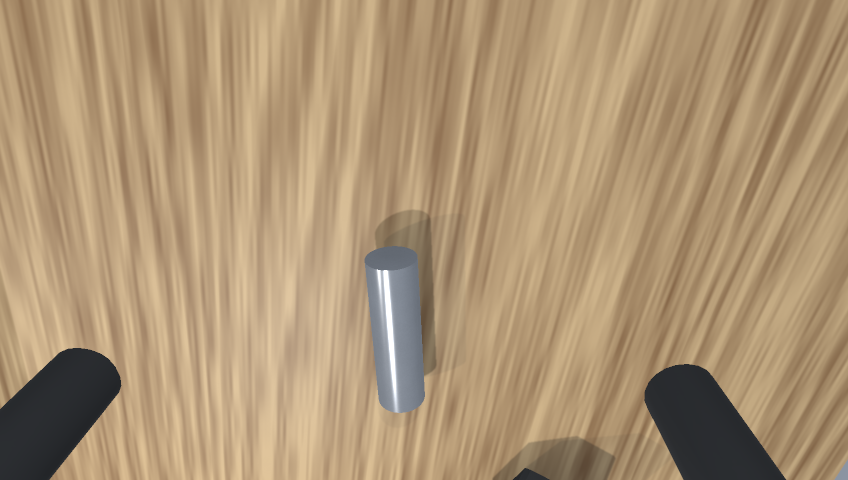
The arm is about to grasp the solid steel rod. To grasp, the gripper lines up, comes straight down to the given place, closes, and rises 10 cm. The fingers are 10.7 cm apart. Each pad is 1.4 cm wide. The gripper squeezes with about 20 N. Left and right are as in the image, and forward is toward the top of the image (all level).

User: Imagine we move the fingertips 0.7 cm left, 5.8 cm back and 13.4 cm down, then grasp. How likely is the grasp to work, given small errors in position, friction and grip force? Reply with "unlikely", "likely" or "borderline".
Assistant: borderline

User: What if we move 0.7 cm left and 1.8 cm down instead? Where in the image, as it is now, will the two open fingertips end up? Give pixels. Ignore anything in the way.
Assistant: [137, 322] and [587, 334]
